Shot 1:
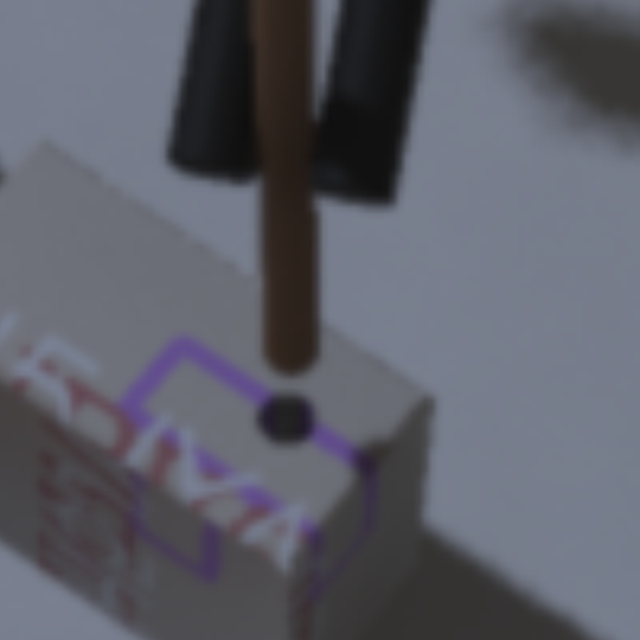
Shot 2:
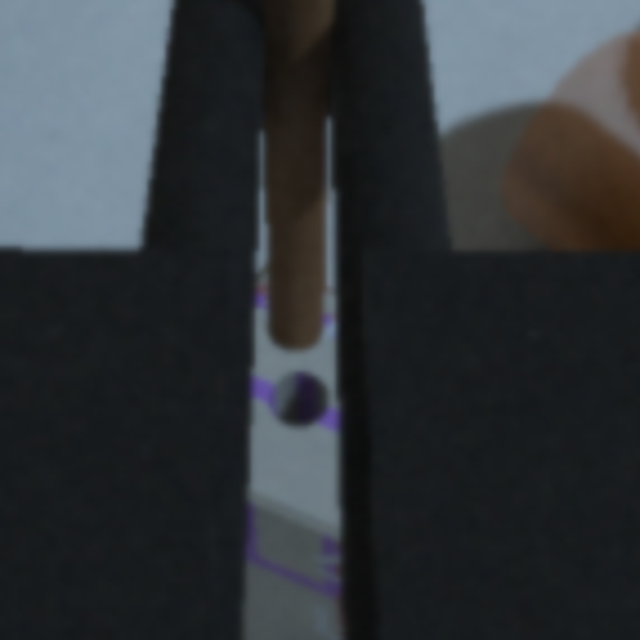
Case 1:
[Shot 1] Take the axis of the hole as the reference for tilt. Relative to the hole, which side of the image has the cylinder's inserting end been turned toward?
Right
